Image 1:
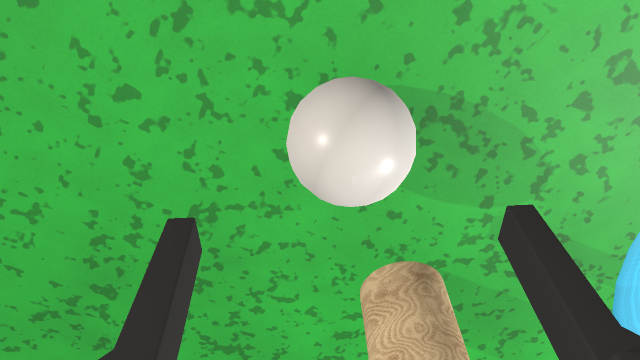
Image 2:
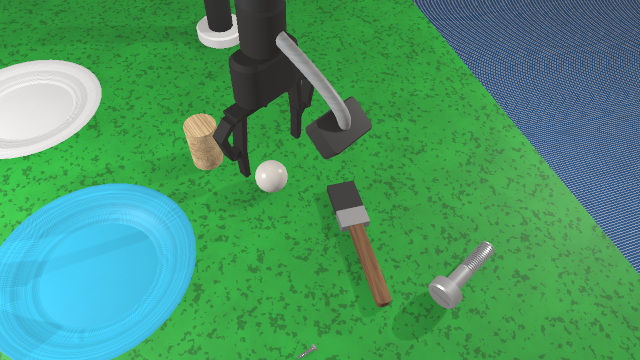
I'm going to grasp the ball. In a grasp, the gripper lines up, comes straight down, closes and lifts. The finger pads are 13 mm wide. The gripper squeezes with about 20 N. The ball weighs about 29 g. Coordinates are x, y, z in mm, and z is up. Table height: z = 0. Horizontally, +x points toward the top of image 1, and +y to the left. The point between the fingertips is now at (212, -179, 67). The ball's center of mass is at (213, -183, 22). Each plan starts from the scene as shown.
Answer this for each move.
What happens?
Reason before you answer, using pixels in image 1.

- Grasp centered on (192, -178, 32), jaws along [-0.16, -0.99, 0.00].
Open fingertips: (219, 195) and (448, 219)
Their height above the table: 32 mm
Way in: clear.
The fingers overlap it by 6 mm from their tips.
They meet a corner or a slope.
That's too steep for friction to hold.
Answer: It slips out as the fingers close.

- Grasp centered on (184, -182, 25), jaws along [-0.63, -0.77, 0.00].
Open fingertips: (254, 154) and (421, 258)
Their height above the table: 25 mm
Way in: clear.
The fingers overlap it by 12 mm from their tips.
They only catch its edge, so the first finger pushes it aside.
Answer: A finger catches its edge, and pushes it aside.

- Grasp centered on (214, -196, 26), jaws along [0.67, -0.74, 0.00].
Open fingertips: (300, 208) and (495, 63)
Their height above the table: 26 mm
Way in: clear.
The fingers overlap it by 20 mm from their tips.
Width at the pads: 43 mm
Once gripped, the pads press on it about 10° from head-on.
Weight: about 29 g
Center of mass: (351, 142), 7 mm horizontally from the middle of where it's gripped
The pads can hold that.
Answer: It's held firmly, and lifts cleanly.
